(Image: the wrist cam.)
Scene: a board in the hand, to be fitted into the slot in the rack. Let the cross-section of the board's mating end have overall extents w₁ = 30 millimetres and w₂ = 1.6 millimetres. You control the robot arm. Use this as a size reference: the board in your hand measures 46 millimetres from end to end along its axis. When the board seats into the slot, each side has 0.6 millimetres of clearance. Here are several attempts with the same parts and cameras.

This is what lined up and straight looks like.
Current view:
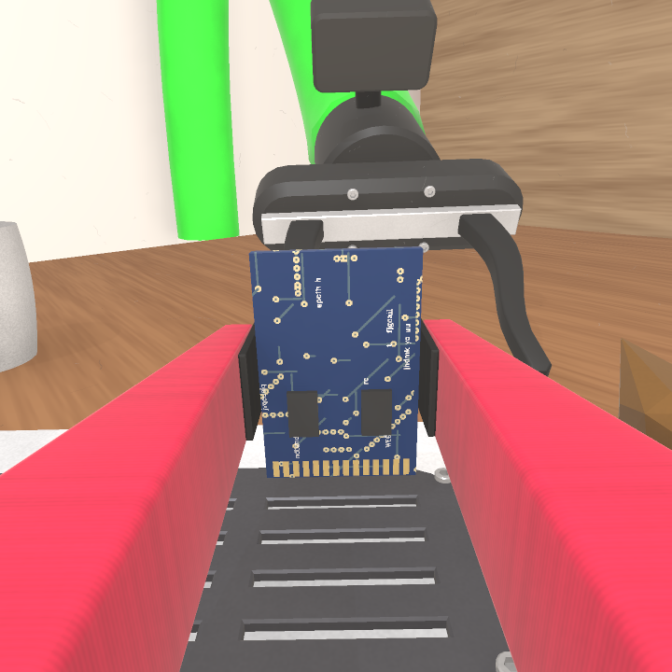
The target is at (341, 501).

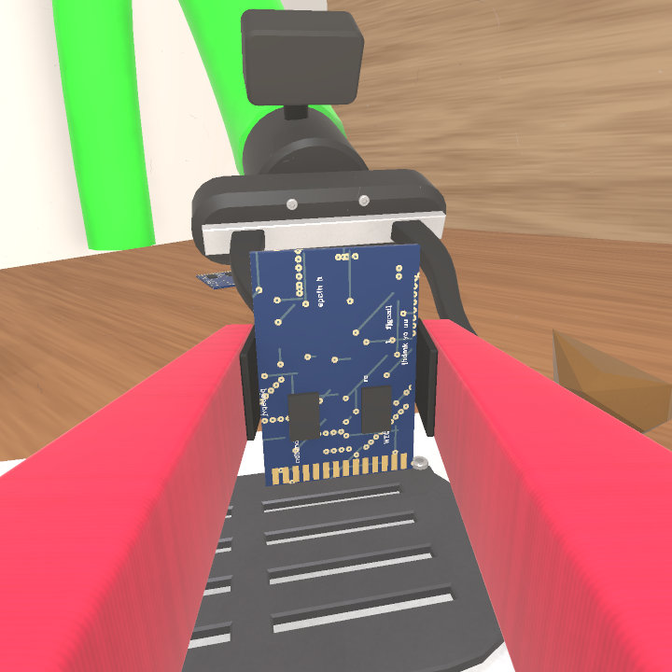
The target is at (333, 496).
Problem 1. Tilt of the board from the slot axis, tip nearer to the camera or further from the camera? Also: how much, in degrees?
Nearer, 1°
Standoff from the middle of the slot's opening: 10.7 mm

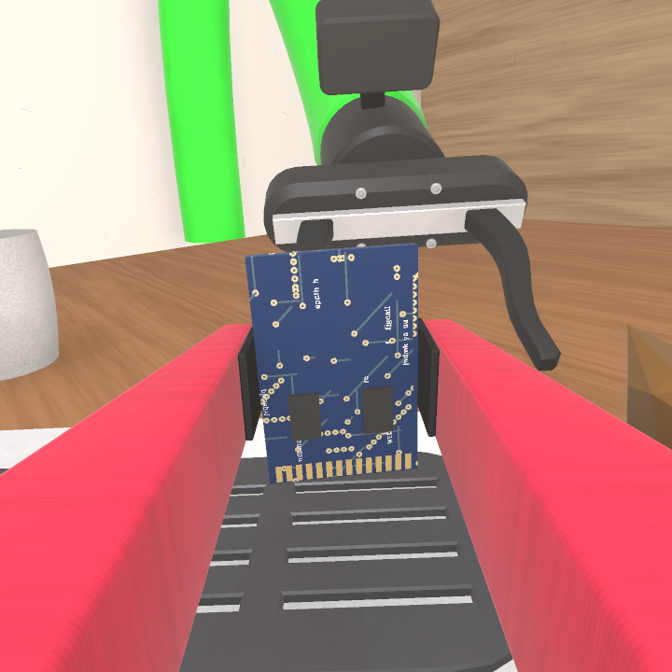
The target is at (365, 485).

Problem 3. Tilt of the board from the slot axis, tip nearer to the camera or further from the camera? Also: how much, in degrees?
0°
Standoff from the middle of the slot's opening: 7.2 mm

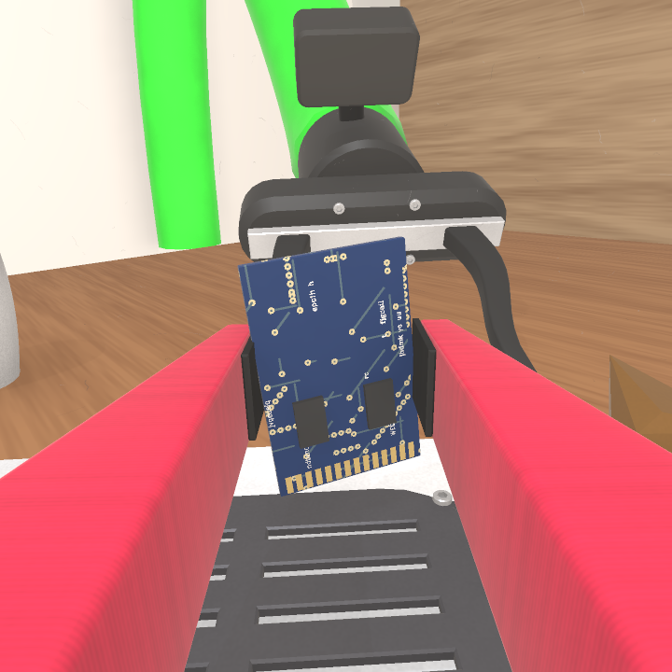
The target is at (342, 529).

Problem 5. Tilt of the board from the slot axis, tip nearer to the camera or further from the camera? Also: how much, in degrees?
Further, 1°
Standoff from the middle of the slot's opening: 11.9 mm

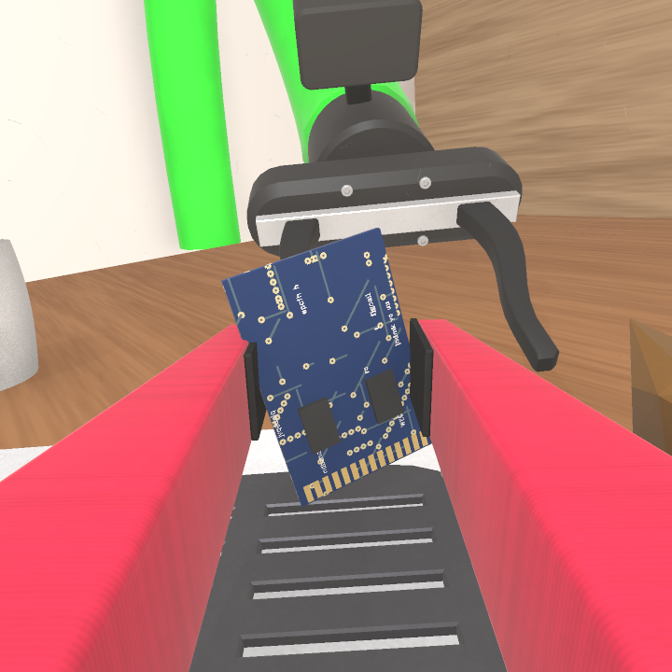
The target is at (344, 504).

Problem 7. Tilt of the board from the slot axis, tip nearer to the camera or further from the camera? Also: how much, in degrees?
Nearer, 1°
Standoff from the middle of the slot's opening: 4.9 mm

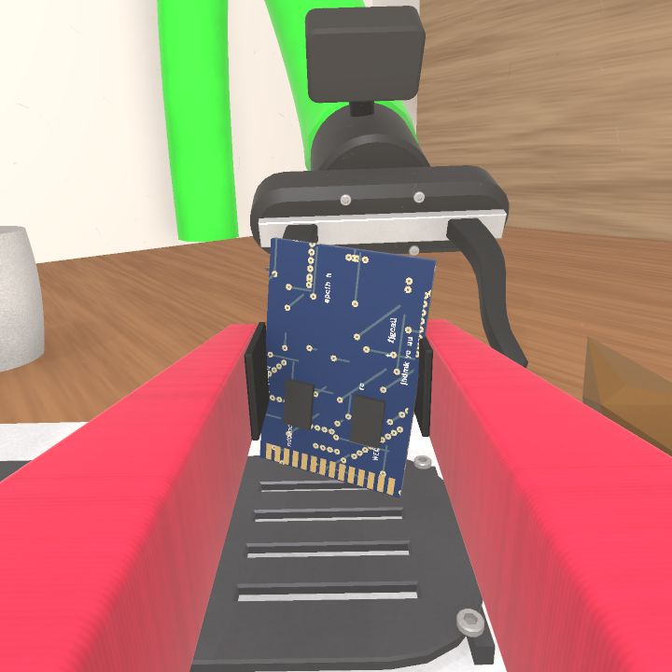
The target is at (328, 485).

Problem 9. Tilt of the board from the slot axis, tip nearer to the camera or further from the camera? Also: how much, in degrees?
Nearer, 1°
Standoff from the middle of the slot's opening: 9.9 mm
